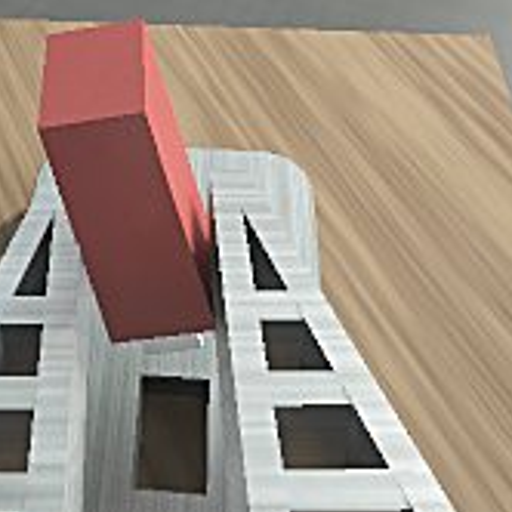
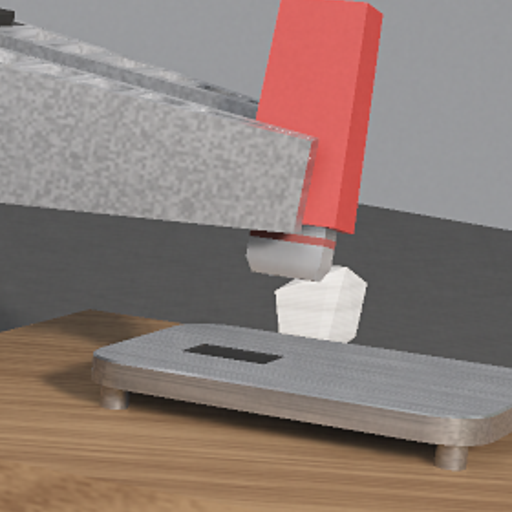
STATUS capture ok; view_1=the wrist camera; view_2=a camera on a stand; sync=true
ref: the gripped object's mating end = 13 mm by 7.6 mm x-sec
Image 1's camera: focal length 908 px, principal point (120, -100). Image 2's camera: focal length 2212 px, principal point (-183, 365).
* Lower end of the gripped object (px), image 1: (174, 315)
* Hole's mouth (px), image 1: (171, 431)
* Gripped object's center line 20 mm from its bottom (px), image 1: (144, 224)
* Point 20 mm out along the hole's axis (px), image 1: (169, 354)
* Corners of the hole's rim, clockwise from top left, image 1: (142, 376), (206, 381), (204, 492), (133, 486)
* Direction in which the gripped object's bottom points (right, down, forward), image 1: [0.22, 0.82, 0.53]
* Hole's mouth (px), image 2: (233, 353)
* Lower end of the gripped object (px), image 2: (285, 276)
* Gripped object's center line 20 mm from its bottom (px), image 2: (305, 162)
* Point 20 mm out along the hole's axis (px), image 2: (243, 241)
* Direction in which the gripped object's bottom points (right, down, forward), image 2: [-0.16, 0.99, 0.05]
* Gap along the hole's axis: 14.8 mm
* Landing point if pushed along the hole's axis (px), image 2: (278, 361)
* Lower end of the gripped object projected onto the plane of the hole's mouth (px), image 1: (175, 372)
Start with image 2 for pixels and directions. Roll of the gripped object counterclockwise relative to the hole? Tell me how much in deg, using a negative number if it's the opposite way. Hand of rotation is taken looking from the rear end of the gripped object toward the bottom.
+6
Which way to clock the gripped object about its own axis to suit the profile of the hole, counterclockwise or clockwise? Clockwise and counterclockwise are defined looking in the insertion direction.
Clockwise
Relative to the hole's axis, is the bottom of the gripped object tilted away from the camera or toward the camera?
Toward
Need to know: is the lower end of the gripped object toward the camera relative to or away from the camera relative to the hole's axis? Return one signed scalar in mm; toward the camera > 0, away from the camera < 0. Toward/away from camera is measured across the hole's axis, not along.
+3.3
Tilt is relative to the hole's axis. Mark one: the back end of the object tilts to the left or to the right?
right
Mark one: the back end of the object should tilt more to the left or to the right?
left
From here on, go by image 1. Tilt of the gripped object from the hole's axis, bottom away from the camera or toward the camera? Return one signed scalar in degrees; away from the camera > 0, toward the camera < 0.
-1
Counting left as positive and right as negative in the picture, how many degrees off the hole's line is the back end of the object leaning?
10°
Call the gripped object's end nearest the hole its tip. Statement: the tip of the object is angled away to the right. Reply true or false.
true
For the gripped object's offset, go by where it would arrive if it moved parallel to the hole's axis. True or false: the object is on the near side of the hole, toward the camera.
False
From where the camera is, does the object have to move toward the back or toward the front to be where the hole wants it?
front
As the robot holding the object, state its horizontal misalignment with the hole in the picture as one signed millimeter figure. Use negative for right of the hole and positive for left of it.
-0.8 mm
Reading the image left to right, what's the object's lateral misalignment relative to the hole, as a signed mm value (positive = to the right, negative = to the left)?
+0.8 mm
